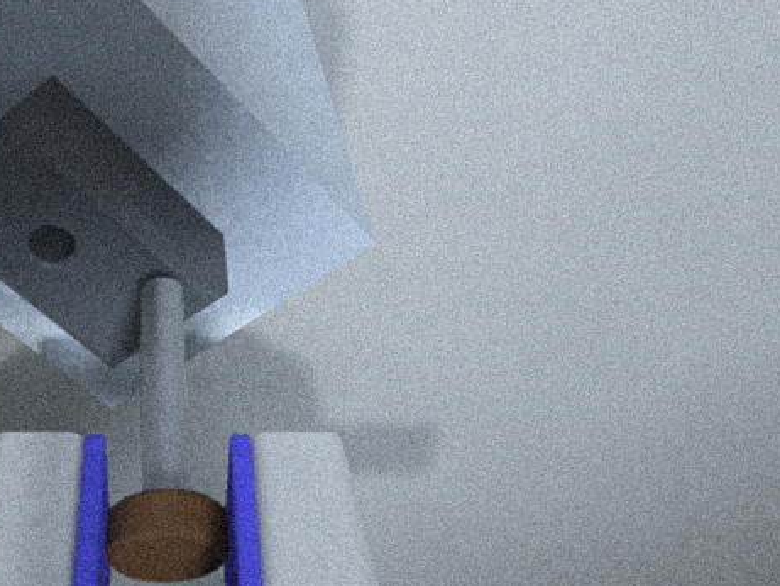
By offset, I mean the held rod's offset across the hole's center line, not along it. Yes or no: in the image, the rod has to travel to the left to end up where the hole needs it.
Yes
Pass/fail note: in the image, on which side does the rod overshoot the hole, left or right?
Right
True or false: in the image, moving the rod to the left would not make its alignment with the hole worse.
True
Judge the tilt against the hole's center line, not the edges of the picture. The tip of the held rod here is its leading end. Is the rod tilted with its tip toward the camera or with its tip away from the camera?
It's tilted 13° with its tip toward the camera.
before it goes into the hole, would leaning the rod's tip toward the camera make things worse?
yes
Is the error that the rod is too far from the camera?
Yes
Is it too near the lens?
No
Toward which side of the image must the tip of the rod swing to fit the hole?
Right
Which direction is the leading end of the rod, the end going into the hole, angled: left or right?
left
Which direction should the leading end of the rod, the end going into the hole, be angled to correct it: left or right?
right
